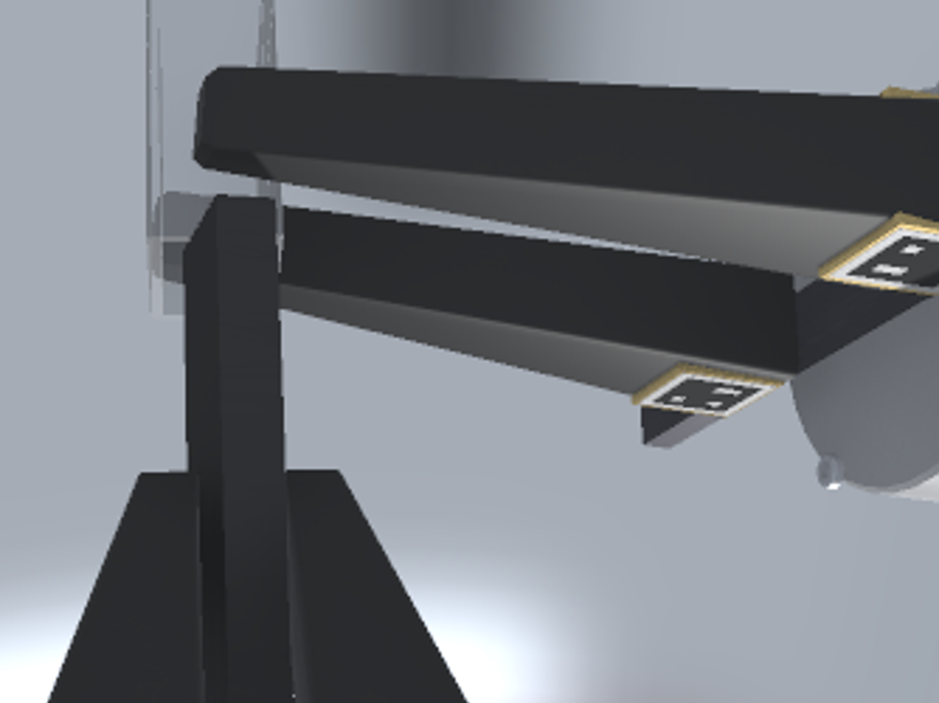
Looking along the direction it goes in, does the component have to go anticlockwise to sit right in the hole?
Yes

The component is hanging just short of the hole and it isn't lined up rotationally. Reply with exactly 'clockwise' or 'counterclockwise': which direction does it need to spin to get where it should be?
counterclockwise

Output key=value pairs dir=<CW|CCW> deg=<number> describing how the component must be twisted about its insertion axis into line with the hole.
dir=CCW deg=12

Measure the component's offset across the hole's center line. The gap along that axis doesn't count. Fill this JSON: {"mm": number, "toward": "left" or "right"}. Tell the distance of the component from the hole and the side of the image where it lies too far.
{"mm": 1.8, "toward": "right"}

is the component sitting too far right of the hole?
yes

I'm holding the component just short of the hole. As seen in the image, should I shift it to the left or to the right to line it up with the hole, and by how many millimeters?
To the left, 1.8 mm

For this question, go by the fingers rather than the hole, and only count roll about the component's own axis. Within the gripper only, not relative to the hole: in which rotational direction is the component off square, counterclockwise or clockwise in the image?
Clockwise

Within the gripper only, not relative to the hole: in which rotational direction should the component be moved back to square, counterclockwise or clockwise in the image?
Counterclockwise

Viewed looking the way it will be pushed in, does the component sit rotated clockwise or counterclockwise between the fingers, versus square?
clockwise

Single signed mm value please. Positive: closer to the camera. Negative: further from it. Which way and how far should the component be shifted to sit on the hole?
-21.8

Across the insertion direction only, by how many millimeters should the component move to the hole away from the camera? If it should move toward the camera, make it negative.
+21.8 mm

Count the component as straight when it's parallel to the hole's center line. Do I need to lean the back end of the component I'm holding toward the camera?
Yes.
